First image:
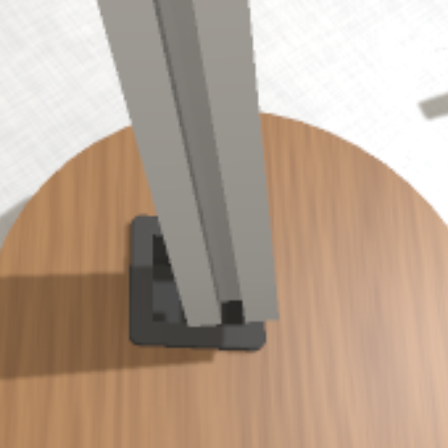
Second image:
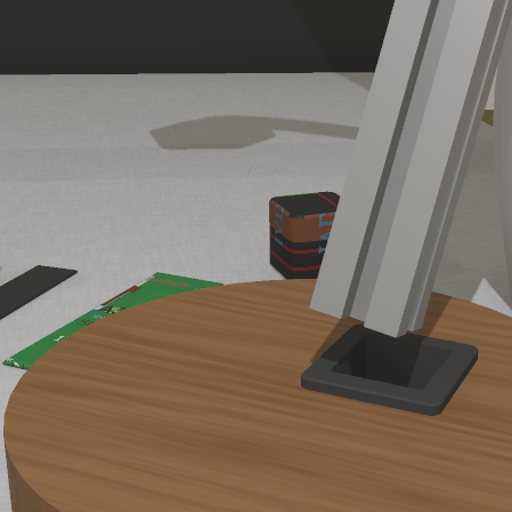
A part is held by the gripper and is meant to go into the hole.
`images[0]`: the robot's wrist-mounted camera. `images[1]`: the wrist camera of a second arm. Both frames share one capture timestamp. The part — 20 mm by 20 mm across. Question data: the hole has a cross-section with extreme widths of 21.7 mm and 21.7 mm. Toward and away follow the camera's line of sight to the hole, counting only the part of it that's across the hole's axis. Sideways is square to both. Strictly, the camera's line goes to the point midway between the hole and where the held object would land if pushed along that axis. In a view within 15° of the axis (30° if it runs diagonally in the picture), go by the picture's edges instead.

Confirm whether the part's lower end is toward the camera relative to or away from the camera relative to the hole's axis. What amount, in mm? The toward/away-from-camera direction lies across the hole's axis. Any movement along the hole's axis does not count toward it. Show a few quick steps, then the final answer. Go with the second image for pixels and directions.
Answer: The second image: bottom at (367, 318), hole at (393, 360)
The first image: bottom at (230, 283), hole at (198, 279)
Let g be the gap along the axis, d the offset away from the second image's camera, and s the offset to the right in the second image
s ≈ -6.1 mm
In the second image it looks 8.8 mm out along the axis: 0.9 g + 0.44 d + 0.01 s = 8.8
In the first image it looks 3.0 mm out along the axis: 0.38 g - 0.69 d + 0.61 s = 3.0
Solving: g = 11.5 mm, d = -3.4 mm
Answer: 3.4 mm toward

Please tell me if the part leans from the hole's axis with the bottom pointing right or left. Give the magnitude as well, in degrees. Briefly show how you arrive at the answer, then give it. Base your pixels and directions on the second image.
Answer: Bottom at (367, 318)
50 mm back along its center line: (430, 96)
If it were straight, that would be at (374, 89)
The difference has a component of 57.1 px right
At about 4.82 px/mm, that's 57.1 / 4.82 = 11.8 mm
Its rear end leans asin(11.8 / 50) = 14° that way, so its bottom points left
Answer: 14 degrees left

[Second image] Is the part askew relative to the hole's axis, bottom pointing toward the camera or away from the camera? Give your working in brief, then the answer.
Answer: If it were straight, the part would be seen about 66° from end-on
It's seen about 80° from end-on
Its rear end leans 80 - 66 = 14° away from the camera, so its bottom points toward the camera
Answer: Toward

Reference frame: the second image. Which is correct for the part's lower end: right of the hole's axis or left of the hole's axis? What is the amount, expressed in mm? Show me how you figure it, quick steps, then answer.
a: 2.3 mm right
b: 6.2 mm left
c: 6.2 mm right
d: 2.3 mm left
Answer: Bottom at (367, 318), hole at (393, 360)
Gap along the axis ≈ 11.5 mm
Pushed straight in, it lands at (365, 366)
Its miss has a component of 27.4 px left
Scale that way ≈ 4.45 px/mm
Offset = 27.4 / 4.45 = 6.2 mm
Answer: b

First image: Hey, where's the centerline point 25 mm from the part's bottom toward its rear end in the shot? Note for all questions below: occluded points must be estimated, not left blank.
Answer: (220, 226)

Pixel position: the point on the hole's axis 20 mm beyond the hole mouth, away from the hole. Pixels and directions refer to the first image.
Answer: (215, 249)

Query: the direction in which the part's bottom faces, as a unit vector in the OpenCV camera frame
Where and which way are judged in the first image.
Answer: [0.16, 0.53, 0.83]

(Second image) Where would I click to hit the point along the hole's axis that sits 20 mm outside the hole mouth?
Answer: (396, 277)

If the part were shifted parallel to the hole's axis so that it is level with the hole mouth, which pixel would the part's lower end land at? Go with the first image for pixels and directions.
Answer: (220, 299)
